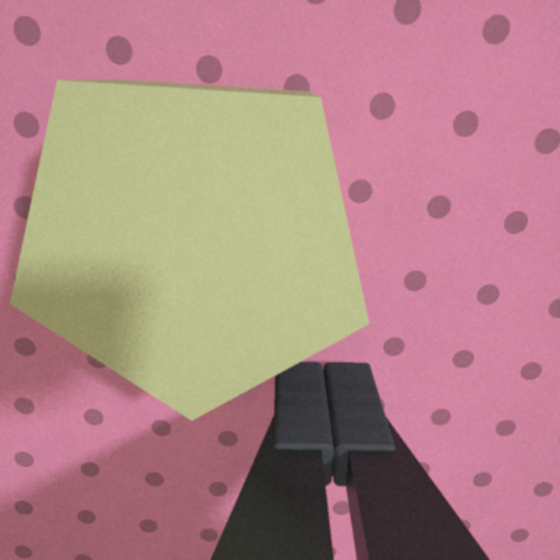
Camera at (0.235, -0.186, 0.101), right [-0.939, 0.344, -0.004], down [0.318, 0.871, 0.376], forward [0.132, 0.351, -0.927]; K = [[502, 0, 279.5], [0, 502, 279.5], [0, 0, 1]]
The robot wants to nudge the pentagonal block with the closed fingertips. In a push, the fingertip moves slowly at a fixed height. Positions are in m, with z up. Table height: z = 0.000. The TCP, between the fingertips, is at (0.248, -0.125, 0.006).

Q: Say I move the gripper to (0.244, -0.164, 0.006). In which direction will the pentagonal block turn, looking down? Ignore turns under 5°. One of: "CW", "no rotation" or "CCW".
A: CCW
